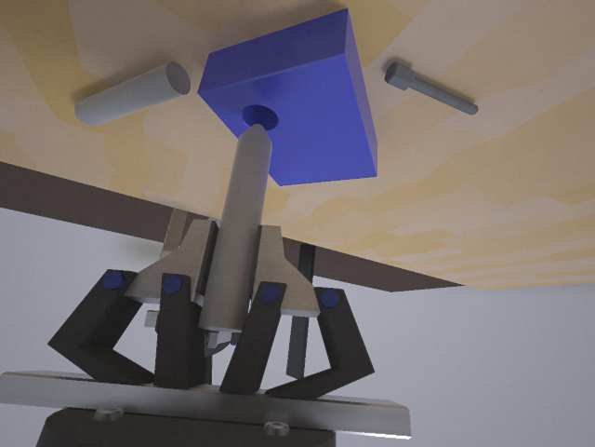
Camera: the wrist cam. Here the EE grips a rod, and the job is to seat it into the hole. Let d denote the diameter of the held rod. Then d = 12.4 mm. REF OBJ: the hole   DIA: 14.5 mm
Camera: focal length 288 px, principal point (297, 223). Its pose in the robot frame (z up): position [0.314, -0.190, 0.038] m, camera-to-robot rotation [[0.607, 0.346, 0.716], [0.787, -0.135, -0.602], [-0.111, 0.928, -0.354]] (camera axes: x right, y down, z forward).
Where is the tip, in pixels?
(258, 128)

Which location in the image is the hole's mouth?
(260, 119)

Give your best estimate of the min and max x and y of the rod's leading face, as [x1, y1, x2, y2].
[252, 123, 263, 132]

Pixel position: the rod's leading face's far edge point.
(257, 132)

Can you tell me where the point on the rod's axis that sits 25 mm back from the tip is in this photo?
(247, 184)

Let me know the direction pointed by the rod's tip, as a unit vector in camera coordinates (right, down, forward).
[0.08, -0.90, 0.43]

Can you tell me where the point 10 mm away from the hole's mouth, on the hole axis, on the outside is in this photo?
(255, 140)

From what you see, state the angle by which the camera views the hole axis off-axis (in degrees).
51

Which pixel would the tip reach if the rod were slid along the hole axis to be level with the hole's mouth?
(261, 112)

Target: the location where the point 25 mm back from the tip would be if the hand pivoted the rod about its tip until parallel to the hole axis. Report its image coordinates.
(246, 187)

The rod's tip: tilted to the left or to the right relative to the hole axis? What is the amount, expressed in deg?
1° left

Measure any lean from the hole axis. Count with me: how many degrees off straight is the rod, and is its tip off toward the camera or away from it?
5 degrees, away from the camera.

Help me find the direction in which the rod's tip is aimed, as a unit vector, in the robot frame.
[0.04, -0.08, -1.00]

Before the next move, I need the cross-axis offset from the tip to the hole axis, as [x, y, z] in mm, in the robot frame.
[2.5, -3.1, 0.0]

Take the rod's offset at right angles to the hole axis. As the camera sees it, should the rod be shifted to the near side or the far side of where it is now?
the far side

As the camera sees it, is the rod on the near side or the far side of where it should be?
the near side

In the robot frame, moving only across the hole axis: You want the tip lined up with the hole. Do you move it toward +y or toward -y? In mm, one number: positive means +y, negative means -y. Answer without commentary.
-3.1

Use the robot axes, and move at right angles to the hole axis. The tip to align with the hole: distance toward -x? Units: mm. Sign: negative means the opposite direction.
-2.5

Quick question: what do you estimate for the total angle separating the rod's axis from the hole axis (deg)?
5
